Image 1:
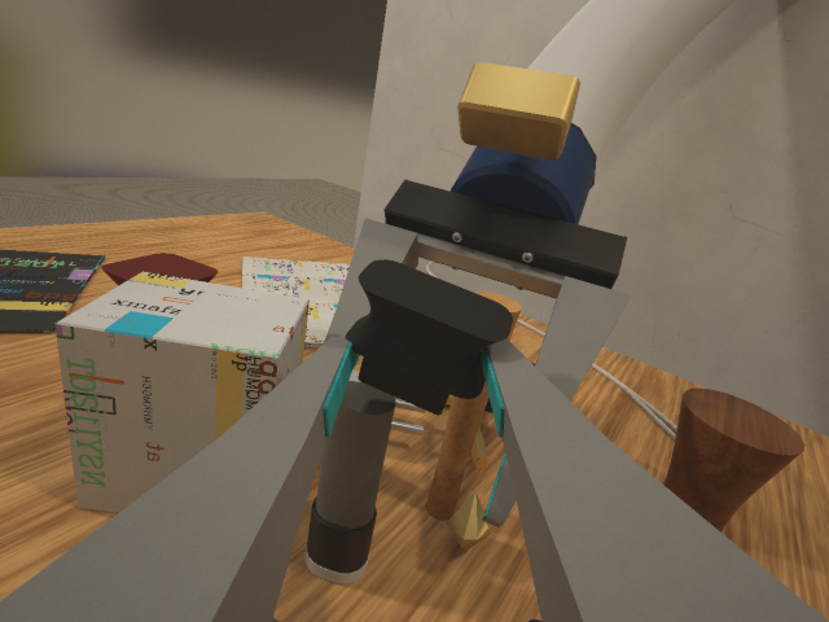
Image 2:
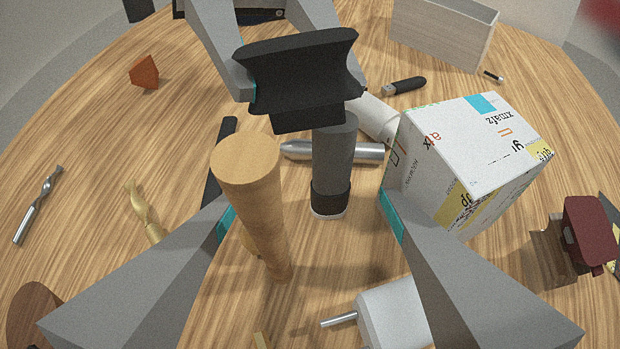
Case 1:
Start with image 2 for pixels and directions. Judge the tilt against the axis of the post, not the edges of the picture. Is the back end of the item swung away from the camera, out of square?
Yes
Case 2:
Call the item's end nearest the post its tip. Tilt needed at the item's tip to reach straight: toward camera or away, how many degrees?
Away, 10°
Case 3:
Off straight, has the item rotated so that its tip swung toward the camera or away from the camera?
Toward the camera
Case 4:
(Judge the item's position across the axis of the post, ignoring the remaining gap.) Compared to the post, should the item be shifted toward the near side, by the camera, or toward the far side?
Toward the far side, 7 mm.
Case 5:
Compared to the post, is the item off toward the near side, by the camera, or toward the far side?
Toward the near side, 7 mm.
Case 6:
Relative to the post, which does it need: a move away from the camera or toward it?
away
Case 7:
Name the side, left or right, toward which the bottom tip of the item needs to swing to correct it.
left
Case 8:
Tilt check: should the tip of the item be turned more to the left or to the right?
left
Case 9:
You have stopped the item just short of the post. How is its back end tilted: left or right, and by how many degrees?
Left, 9°
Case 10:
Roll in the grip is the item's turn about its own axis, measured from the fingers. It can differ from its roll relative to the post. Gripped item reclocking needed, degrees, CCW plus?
+17°
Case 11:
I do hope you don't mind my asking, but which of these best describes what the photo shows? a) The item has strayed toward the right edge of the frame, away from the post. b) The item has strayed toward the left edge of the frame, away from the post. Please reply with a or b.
b
